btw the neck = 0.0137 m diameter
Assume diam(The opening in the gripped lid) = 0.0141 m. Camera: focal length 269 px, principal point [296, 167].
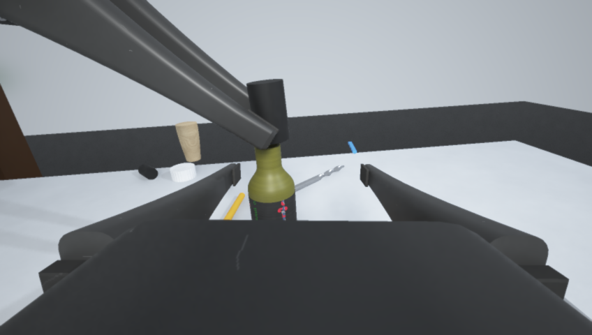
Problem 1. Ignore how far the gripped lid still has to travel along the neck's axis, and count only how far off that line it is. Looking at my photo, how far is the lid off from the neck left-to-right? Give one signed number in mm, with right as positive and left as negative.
+3 mm

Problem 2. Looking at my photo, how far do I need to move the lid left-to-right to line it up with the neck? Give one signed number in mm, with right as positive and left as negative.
-3 mm

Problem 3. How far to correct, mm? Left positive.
3 mm

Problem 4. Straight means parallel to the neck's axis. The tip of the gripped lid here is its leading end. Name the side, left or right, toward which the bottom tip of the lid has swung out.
right

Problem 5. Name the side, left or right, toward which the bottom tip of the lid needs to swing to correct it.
left
